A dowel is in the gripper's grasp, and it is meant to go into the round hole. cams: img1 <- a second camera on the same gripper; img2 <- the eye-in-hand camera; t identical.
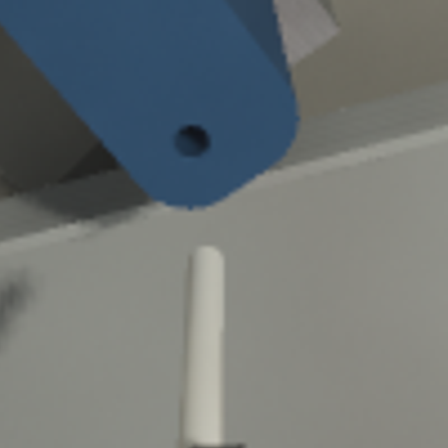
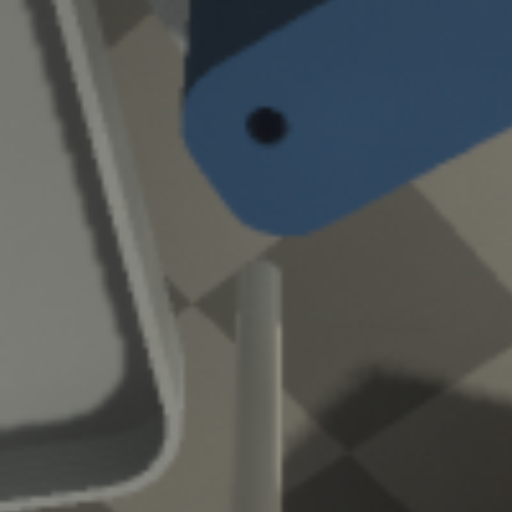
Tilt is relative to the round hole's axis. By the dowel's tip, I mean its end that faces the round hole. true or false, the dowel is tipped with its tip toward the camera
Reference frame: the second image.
false

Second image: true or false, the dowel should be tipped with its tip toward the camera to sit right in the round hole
true
